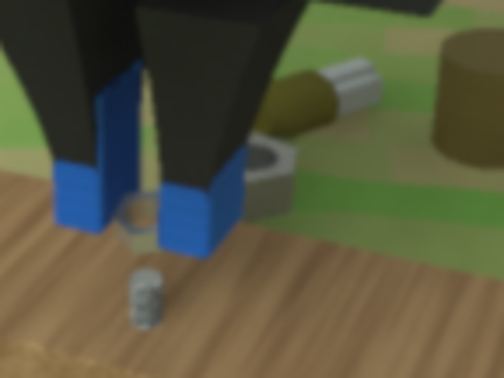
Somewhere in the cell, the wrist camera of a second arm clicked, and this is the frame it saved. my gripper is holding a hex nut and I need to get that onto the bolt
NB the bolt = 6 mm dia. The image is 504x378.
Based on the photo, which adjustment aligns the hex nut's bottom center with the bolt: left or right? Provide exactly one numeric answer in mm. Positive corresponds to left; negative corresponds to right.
+0.3
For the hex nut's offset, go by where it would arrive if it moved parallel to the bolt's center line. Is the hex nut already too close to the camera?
Yes
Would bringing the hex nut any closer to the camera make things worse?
Yes
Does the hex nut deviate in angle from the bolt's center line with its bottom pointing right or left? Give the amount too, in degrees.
5.3° right
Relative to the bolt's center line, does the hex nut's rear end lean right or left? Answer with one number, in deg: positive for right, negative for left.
-5.3
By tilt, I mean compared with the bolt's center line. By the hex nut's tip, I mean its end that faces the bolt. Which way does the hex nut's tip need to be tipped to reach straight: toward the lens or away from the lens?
Toward the lens, by 15.2°.
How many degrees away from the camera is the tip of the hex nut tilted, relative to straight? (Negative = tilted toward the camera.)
15.2°
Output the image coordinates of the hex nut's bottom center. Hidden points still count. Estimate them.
(147, 232)
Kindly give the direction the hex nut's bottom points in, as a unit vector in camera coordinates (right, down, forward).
[0.13, 0.71, 0.69]
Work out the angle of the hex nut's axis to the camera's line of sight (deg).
43.2
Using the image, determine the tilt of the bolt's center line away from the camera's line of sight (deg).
56.3
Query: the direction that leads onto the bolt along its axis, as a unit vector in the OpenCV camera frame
[0.03, 0.88, 0.48]
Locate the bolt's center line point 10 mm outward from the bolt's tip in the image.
(145, 229)
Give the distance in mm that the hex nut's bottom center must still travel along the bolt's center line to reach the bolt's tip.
12.0 mm
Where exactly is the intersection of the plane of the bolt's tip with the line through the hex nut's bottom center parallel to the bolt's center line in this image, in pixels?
(148, 291)
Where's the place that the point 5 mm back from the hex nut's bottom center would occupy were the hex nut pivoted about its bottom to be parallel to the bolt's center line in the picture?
(147, 207)
